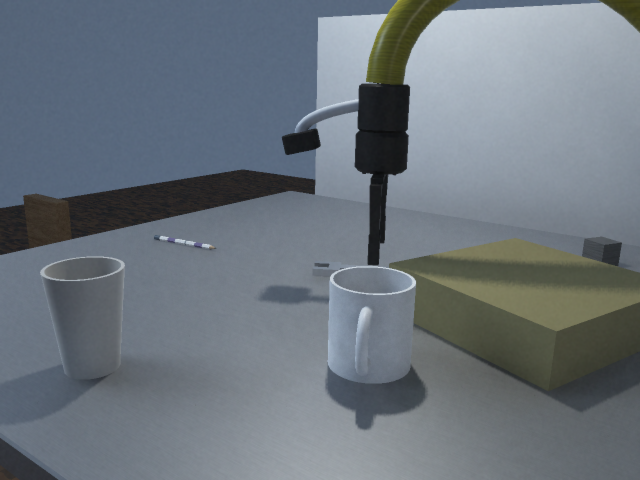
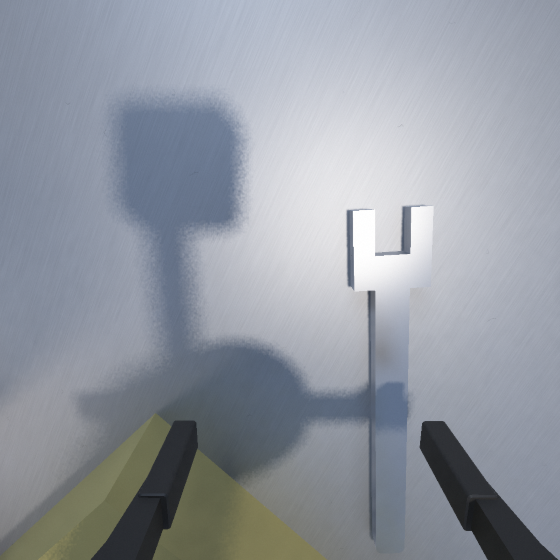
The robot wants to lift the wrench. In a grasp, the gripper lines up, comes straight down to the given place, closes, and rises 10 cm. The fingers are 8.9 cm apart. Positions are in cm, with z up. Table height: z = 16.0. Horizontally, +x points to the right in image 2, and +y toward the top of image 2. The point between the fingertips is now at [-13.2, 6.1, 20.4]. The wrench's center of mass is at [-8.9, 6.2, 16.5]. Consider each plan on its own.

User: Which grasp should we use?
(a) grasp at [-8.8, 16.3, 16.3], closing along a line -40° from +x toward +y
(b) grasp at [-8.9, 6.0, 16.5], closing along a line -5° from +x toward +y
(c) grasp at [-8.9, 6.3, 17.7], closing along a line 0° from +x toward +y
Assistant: (b)

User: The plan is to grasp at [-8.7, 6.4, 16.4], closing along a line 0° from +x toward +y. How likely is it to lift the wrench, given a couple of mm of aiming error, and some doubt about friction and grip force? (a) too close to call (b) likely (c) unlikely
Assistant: b

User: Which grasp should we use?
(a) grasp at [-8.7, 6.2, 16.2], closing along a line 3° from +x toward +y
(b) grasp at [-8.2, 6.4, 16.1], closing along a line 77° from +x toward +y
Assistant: (a)
